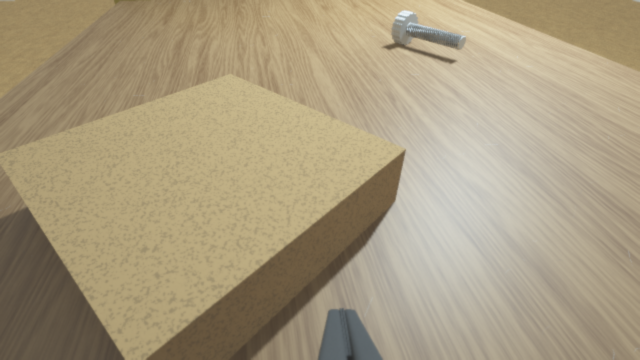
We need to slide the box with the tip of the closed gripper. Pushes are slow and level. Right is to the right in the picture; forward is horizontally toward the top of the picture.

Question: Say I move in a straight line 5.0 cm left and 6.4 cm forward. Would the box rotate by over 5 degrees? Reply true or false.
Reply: false

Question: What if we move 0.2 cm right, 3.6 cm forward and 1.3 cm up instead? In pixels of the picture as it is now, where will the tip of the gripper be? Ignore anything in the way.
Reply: [343, 230]

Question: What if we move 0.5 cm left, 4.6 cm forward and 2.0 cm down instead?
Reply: [328, 256]

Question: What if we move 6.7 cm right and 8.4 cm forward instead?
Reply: [442, 188]

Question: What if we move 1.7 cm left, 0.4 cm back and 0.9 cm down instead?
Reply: [303, 334]

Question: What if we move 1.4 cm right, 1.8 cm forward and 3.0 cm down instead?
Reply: [363, 311]

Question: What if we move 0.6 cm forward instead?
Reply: [341, 301]

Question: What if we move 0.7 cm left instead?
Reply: [325, 314]

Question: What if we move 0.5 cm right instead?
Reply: [352, 315]
